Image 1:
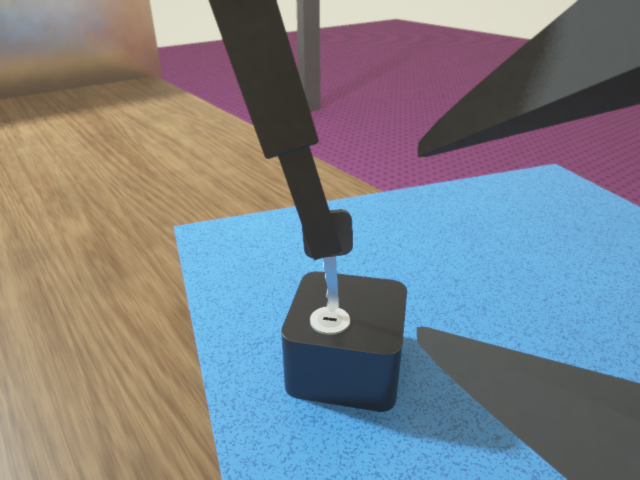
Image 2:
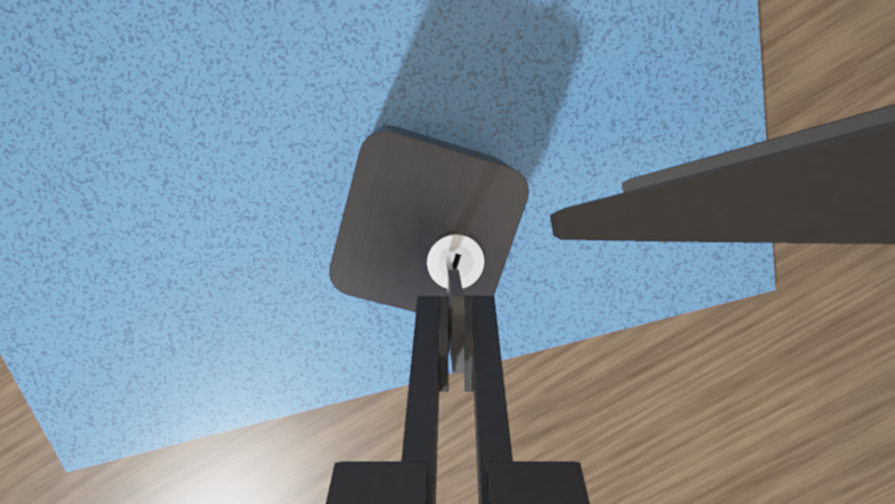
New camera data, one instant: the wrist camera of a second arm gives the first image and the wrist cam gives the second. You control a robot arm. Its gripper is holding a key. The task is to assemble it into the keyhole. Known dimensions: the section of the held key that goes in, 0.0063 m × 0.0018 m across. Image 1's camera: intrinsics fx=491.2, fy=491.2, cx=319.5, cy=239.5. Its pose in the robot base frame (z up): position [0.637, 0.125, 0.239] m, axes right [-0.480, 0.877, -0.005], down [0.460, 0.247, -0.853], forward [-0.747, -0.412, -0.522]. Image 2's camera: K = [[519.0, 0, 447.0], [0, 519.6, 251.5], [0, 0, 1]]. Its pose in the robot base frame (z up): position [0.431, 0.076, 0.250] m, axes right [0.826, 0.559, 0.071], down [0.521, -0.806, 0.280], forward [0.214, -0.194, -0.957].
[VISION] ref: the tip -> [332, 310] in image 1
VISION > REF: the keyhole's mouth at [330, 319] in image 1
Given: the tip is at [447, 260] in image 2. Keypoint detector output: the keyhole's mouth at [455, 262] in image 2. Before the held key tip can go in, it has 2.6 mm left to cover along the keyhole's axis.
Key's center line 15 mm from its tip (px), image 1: [330, 285]
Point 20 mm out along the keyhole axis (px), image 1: [330, 286]
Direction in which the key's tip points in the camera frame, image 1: [0.06, 0.86, 0.51]
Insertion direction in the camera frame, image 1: [0.00, 0.85, 0.52]
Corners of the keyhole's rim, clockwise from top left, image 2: [455, 252], [462, 254], [456, 272], [449, 270]
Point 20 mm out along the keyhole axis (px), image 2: [461, 282]
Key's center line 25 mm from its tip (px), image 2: [451, 290]
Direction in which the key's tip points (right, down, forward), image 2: [-0.05, -0.33, 0.94]
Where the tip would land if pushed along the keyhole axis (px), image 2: [446, 258]
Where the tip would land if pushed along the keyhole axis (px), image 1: [332, 314]

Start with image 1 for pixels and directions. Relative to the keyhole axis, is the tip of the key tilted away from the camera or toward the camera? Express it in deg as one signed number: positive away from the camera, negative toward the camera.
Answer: -1

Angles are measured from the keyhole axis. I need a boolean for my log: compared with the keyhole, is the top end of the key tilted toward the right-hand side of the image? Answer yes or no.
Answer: no

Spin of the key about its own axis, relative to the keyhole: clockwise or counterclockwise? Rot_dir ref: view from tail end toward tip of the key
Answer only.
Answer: Counterclockwise

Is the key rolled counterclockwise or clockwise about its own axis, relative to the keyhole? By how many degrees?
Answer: 18° counterclockwise

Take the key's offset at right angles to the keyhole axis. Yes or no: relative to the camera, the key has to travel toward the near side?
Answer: Yes

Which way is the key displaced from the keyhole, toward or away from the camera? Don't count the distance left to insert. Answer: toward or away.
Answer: away
